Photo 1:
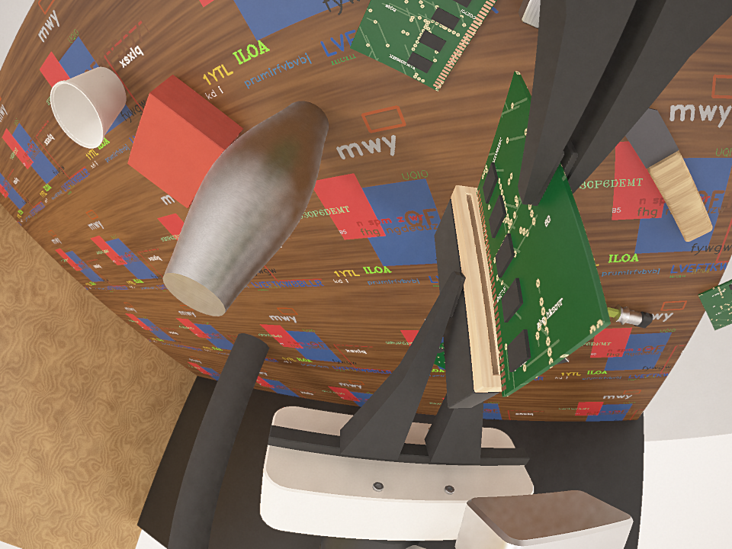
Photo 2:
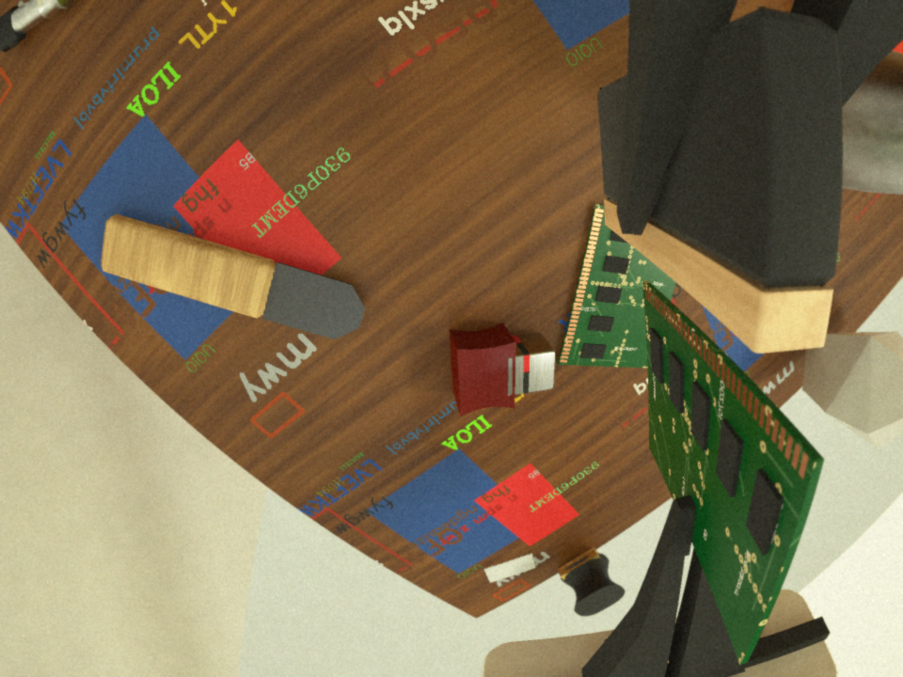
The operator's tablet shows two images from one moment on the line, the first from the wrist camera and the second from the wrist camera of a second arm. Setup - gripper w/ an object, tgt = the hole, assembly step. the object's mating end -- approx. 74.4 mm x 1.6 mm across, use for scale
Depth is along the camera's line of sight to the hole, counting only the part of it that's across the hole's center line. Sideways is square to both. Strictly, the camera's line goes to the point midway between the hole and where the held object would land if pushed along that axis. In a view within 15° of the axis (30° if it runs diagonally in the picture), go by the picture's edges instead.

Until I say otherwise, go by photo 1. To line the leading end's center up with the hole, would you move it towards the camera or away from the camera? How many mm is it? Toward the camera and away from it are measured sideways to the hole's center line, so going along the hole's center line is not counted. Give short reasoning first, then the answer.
Photo 1: leading end at (492, 280), hole at (482, 272)
Photo 2: leading end at (706, 337), hole at (675, 259)
Let g be the gap along the axis, d the offset away from photo 1's camera, and s the offset to the right in photo 1
s ≈ 4.2 mm
In photo 1 it looks -0.3 mm out along the axis: 0.62 g + 0.78 d - 0.02 s = -0.3
In photo 2 it looks 13.8 mm out along the axis: 0.97 g - 0.12 d + 0.21 s = 13.8
Solving: g = 12.1 mm, d = -9.9 mm
=> Away, 9.9 mm

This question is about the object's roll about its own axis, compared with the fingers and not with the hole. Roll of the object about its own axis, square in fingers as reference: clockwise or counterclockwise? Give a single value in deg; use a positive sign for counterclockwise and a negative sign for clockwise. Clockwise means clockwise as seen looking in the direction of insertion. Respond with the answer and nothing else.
-2

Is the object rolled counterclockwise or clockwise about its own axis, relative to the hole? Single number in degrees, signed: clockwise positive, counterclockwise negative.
2

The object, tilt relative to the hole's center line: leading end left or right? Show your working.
Leading end at (492, 280)
30 mm back along its center line: (524, 222)
If it were straight, that would be at (535, 223)
The difference has a component of 9.4 px left
At about 3.88 px/mm, that's 9.4 / 3.88 = 2.4 mm
Its tail end leans asin(2.4 / 30) = 5° that way, so its leading end points right
=> Right

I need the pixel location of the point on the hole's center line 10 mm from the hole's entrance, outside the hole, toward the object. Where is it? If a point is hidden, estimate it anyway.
(493, 257)

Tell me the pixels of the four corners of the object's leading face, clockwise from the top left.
(476, 195), (480, 196), (506, 391), (501, 391)

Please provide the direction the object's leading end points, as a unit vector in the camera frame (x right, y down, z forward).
[-0.02, 0.51, 0.86]

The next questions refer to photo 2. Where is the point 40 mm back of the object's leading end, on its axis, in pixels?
(696, 499)

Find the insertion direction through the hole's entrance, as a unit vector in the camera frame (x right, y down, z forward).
[-0.11, -0.92, -0.37]

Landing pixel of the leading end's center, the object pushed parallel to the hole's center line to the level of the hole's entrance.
(711, 273)

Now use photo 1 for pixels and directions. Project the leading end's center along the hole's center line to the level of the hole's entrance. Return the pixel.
(478, 297)

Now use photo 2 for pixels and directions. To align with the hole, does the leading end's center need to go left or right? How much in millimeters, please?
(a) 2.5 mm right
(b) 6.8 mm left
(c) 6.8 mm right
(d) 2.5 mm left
b
